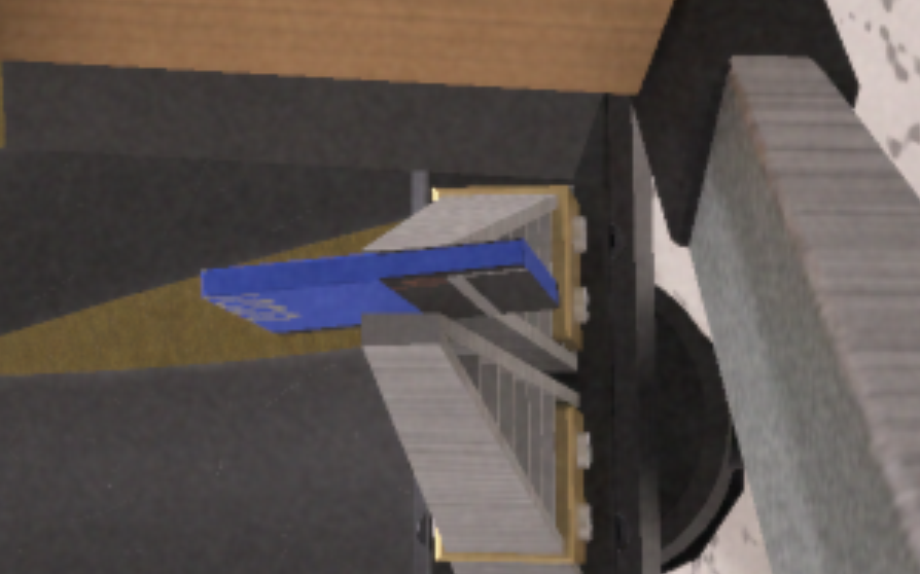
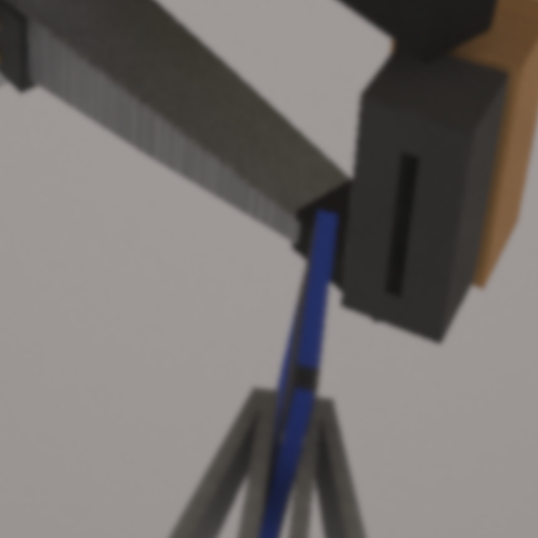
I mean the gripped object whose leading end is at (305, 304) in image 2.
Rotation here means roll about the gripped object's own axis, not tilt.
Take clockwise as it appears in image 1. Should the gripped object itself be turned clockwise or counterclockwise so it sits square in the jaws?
clockwise
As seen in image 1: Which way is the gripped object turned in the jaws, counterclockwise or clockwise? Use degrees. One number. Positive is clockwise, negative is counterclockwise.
-5
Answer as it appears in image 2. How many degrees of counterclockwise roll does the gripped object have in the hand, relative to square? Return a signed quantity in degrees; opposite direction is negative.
-5
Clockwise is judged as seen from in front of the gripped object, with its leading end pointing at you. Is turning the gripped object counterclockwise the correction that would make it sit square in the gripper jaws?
no
